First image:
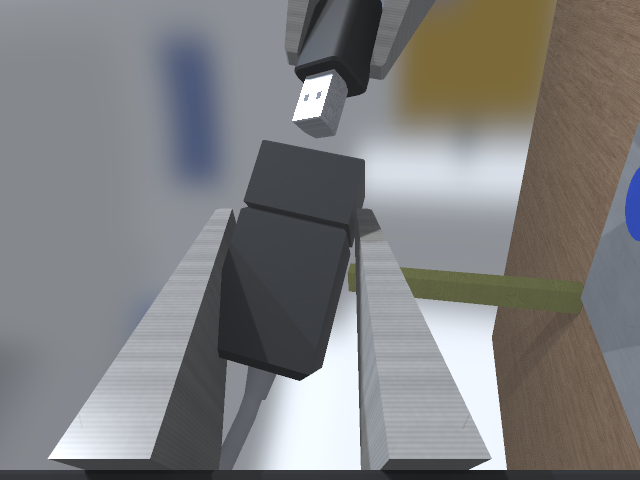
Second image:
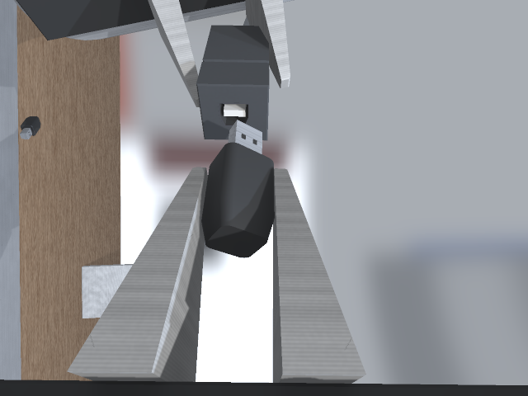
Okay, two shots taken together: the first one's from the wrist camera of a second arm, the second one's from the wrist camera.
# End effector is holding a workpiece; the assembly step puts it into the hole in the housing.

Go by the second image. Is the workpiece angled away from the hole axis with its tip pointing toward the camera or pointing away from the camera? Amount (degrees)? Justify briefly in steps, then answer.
Tip at (243, 134)
30 mm back along its center line: (237, 221)
If it were straight, that would be at (237, 218)
The difference has a component of 3.4 px away from the camera
At about 2.73 px/mm, that's 3.4 / 2.73 = 1.2 mm
Its rear end leans asin(1.2 / 30) = 2° that way, so its tip points toward the camera
Answer: toward, 2 degrees
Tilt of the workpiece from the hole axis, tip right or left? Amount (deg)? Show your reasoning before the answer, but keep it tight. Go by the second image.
Tip at (243, 134)
30 mm back along its center line: (237, 221)
If it were straight, that would be at (237, 218)
The difference has a component of 0.8 px right
At about 4.46 px/mm, that's 0.8 / 4.46 = 0.2 mm
Its rear end leans asin(0.2 / 30) = 0° that way
Answer: 0 degrees
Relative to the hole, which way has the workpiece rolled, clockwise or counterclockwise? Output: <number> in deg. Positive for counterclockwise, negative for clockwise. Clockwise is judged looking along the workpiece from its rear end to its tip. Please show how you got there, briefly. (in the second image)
Across its tip, its midline runs from (230, 128) to (255, 139)
Matched to the hole, that would run from (229, 133) to (257, 134)
So it's rolled about 32° clockwise
Answer: -32
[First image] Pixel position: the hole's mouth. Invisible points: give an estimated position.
(318, 168)
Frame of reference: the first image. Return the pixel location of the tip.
(315, 128)
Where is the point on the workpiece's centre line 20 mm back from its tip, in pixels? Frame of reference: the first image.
(338, 53)
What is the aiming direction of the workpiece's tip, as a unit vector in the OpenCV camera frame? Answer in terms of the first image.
[-0.26, 0.94, -0.24]
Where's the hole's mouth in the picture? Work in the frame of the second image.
(234, 114)
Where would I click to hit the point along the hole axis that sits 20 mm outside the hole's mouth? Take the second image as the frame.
(229, 160)
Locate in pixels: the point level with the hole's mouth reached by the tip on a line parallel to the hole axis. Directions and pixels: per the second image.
(244, 115)
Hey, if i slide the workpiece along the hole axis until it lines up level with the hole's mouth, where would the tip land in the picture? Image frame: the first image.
(304, 166)
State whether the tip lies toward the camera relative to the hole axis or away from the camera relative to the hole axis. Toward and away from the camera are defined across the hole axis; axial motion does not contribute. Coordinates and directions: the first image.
away
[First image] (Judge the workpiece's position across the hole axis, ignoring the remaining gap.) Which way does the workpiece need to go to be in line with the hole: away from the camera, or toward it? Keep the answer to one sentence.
It needs to go toward the camera.
